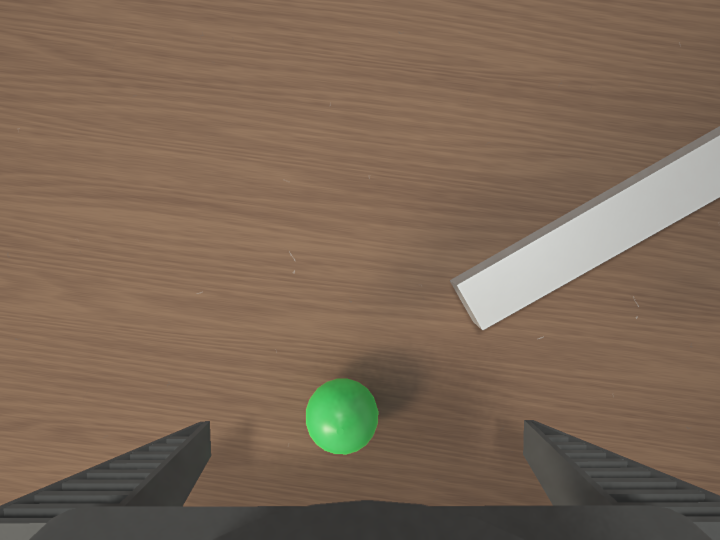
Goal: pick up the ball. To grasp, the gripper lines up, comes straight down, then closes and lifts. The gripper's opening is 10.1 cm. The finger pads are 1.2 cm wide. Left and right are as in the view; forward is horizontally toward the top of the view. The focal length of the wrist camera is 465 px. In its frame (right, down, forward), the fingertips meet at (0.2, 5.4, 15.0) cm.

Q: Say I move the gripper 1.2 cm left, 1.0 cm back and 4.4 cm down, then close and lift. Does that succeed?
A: Yes
